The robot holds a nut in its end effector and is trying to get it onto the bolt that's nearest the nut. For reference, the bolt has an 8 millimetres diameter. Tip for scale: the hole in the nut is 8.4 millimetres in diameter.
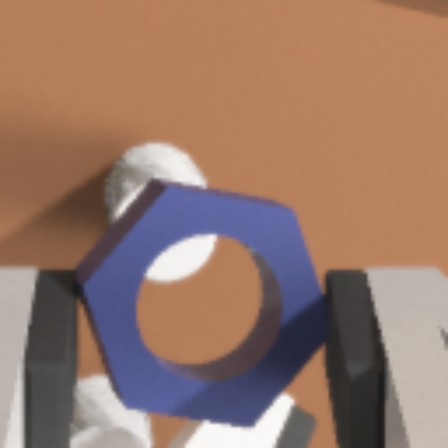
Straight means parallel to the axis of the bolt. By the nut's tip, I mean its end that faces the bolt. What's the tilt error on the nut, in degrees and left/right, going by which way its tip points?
5.3° left

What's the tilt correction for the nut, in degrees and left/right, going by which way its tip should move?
5.3° right

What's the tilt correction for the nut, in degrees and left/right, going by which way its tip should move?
5.3° right

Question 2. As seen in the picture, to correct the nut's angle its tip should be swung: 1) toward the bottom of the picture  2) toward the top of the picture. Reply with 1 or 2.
2

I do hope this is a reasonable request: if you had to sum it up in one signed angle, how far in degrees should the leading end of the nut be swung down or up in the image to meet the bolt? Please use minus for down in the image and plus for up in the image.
+7.2°

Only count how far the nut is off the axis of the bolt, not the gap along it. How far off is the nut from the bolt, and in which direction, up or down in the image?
5 mm up

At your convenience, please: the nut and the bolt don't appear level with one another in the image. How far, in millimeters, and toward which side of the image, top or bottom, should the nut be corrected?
Toward the bottom, 5 mm

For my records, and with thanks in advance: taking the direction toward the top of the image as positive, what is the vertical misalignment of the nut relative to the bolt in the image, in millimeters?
+5 mm
